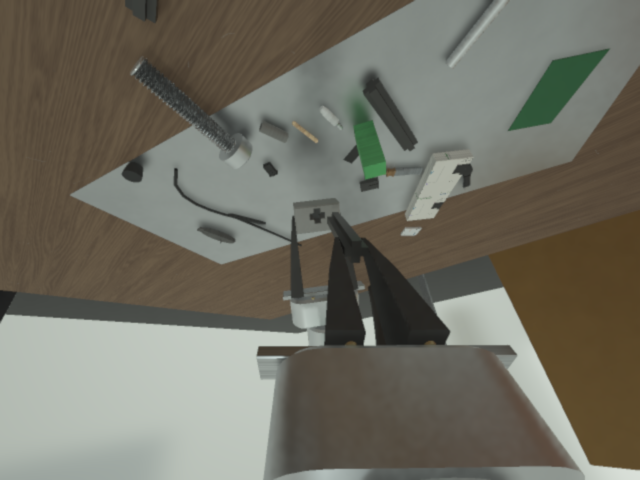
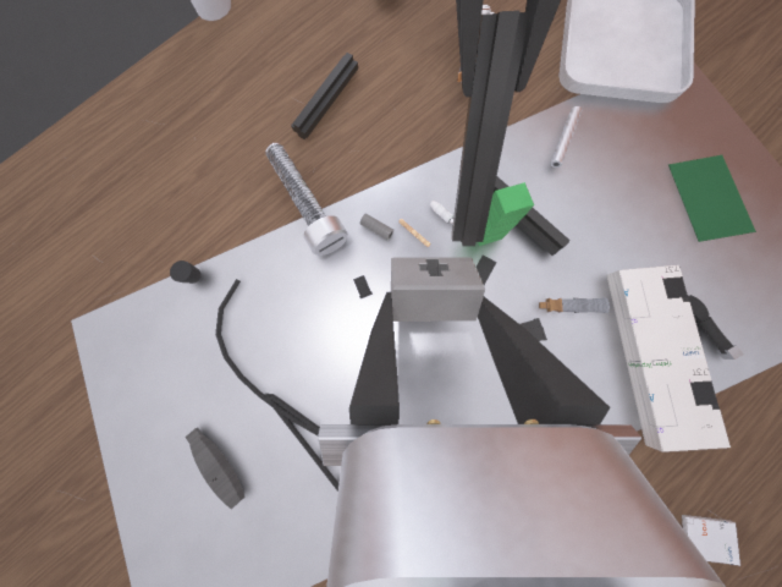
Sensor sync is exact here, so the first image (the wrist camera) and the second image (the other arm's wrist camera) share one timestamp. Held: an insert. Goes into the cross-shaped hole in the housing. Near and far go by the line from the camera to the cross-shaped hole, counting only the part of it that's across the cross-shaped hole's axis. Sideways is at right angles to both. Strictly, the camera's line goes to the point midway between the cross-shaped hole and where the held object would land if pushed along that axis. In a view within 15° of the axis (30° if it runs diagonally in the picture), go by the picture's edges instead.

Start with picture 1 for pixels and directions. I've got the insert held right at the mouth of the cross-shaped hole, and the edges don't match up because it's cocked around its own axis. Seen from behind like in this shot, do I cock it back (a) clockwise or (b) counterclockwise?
b
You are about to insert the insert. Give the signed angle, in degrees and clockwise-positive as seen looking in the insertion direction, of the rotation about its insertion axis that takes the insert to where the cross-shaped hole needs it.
-6°
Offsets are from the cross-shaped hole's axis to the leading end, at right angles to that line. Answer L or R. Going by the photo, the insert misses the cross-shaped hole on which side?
R
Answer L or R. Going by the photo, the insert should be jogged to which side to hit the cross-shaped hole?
L
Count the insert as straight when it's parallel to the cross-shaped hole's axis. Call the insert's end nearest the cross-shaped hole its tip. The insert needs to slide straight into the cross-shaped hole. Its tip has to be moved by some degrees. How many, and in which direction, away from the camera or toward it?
3 degrees, toward the camera.
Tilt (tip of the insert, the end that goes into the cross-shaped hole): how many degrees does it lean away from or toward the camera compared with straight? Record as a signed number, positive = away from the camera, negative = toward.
3°
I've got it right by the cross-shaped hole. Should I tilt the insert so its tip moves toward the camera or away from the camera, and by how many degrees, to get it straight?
Tip toward the camera, 3°
